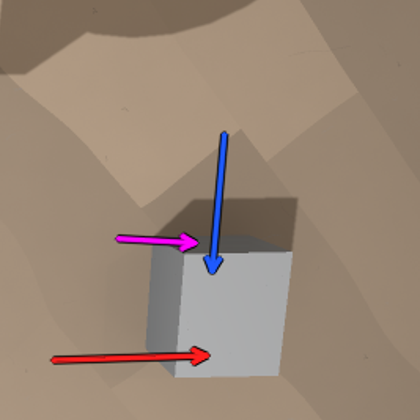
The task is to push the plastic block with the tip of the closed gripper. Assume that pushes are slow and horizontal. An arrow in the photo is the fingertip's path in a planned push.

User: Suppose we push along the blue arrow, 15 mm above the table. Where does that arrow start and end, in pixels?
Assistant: From (224, 134) to (212, 270)

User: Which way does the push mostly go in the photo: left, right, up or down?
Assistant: down

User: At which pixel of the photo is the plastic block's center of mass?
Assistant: (213, 303)

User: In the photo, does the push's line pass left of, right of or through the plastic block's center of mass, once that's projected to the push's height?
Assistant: Through it

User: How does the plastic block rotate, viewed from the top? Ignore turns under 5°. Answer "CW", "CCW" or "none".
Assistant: none
